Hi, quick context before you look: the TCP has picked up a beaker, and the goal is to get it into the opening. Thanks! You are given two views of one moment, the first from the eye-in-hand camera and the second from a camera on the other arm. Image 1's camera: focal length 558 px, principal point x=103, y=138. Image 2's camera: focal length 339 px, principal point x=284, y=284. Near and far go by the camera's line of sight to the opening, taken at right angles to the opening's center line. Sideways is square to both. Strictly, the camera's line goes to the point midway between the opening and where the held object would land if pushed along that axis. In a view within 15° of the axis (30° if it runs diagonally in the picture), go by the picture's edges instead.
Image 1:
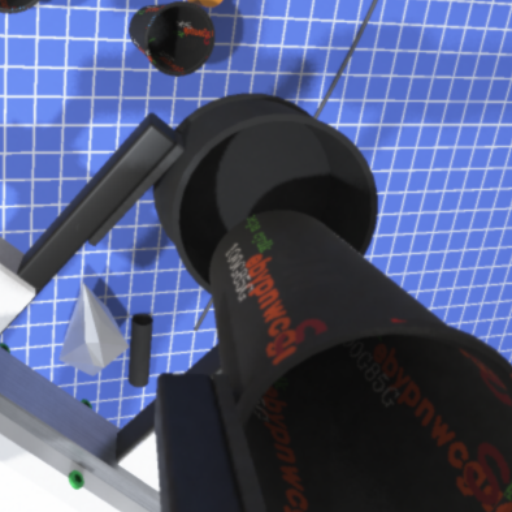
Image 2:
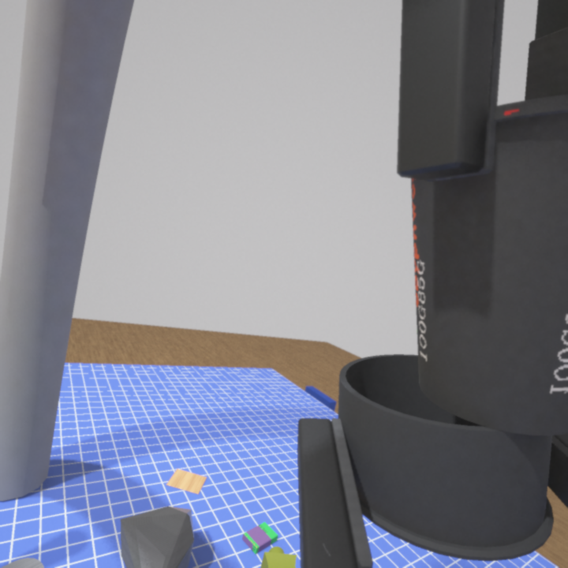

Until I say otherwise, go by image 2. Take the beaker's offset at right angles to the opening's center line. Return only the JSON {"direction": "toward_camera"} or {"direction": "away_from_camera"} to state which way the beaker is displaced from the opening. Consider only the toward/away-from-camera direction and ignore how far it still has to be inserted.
{"direction": "toward_camera"}
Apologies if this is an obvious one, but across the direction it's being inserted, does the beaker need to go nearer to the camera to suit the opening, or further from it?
further
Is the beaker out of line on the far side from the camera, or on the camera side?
On the camera side, 5 mm.
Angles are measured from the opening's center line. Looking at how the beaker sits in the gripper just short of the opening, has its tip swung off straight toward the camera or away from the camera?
Its tip has swung 4° away from the camera.
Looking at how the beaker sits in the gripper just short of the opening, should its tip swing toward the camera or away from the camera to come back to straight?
Its tip should swing 4° toward the camera.
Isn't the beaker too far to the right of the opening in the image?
Yes
